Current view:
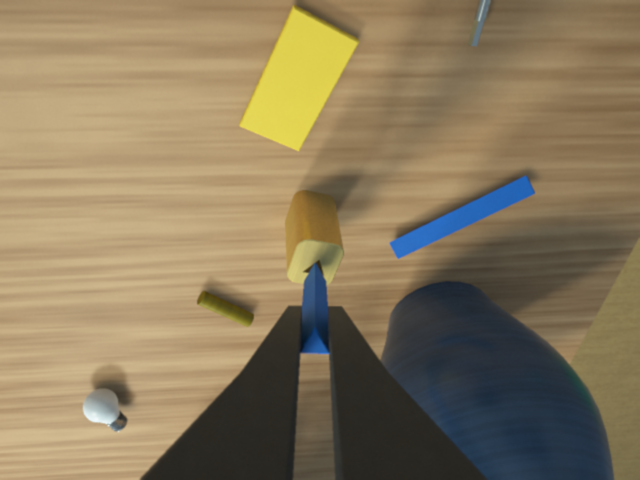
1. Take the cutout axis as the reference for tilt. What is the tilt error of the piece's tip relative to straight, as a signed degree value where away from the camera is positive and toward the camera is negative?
+26.9°
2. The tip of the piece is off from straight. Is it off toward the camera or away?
away
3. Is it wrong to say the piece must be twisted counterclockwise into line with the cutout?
Yes
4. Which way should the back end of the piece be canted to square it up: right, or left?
It should be canted right.
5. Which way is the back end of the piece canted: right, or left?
It's canted left.
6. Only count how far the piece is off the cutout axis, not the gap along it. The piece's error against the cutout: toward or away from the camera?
Away
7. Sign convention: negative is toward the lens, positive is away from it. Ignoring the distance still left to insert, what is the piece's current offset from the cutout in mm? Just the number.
1.1
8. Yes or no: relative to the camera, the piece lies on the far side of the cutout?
Yes
